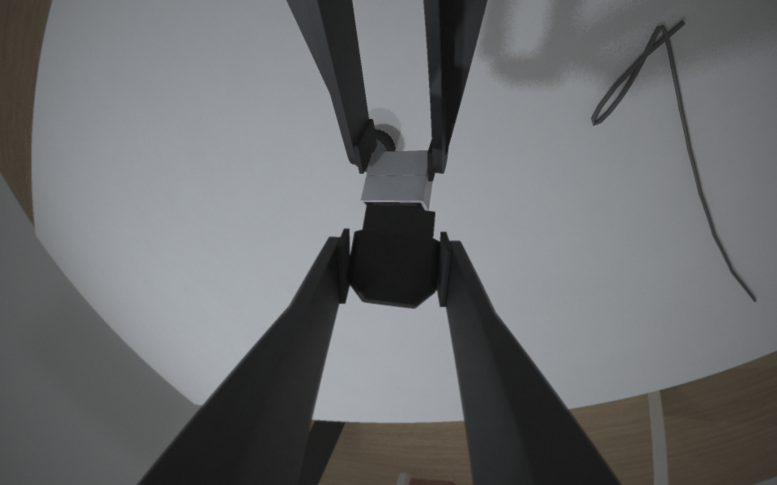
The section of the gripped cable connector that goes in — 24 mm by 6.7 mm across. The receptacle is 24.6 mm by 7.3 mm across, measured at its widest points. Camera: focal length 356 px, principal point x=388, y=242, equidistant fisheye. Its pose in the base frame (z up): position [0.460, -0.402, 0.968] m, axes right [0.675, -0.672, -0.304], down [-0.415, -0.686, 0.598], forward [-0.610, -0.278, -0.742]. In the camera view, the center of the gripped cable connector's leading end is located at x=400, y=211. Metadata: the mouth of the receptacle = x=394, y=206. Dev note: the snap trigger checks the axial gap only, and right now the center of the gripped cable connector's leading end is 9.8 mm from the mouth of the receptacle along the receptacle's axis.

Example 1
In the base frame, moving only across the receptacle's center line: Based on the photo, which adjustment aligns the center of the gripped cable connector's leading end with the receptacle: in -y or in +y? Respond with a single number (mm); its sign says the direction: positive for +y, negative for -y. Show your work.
Move right ≈ -2.8 mm, along [0.59, -0.78, -0.19]
Move away from the camera ≈ 18.6 mm, along [-0.74, -0.44, -0.51]
y: -2.8 × -0.78 + 18.6 × -0.44 = -6.0 mm
Answer: -6.0
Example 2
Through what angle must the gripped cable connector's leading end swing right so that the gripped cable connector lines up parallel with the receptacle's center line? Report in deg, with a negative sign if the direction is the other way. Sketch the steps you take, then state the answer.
Leading end at x=400, y=211
30 mm back along its center line: x=390, y=294
If it were straight, that would be at x=385, y=294
The difference has a component of 4.0 px right
At about 3.08 px/mm, that's 4.0 / 3.08 = 1.3 mm
Its back end leans asin(1.3 / 30) = 2° that way, so its leading end points left
Answer: 2
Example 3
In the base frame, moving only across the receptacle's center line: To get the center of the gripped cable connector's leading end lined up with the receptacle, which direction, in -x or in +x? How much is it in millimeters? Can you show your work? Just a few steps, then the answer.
Move right ≈ -2.8 mm, along [0.59, -0.78, -0.19]
Move away from the camera ≈ 18.6 mm, along [-0.74, -0.44, -0.51]
x: -2.8 × 0.59 + 18.6 × -0.74 = -15.4 mm
Answer: 15.4 mm -x
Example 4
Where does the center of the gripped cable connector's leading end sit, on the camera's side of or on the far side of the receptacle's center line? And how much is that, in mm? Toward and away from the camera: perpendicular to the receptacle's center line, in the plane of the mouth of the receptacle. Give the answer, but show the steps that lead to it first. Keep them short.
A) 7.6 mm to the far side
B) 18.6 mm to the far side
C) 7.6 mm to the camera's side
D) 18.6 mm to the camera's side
Leading end at x=400, y=211, receptacle at x=394, y=206
Gap along the axis ≈ 9.8 mm
Pushed straight in, it lands at x=405, y=186
Its miss has a component of 20.7 px towards the camera
Scale that way ≈ 1.11 px/mm
Offset = 20.7 / 1.11 = 18.6 mm
Answer: D
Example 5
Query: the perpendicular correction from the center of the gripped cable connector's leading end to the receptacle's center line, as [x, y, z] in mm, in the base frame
[-15.4, -6.0, -8.9]
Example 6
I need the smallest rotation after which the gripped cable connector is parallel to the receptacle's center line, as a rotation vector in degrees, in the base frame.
[0, -3, -2]
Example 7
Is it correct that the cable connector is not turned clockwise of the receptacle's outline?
No
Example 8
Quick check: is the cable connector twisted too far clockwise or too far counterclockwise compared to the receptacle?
clockwise
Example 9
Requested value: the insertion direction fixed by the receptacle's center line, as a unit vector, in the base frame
[0.32, 0.44, -0.84]
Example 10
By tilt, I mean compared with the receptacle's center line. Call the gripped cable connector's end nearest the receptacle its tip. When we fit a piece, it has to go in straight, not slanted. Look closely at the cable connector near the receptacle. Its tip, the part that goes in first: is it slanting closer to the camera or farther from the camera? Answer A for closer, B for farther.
B
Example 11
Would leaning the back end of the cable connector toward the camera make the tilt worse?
Yes
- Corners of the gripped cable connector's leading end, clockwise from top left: x=366, y=203, x=435, y=211, x=433, y=219, x=367, y=211
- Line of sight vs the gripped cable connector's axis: 64 degrees
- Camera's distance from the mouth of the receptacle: 14.7 cm
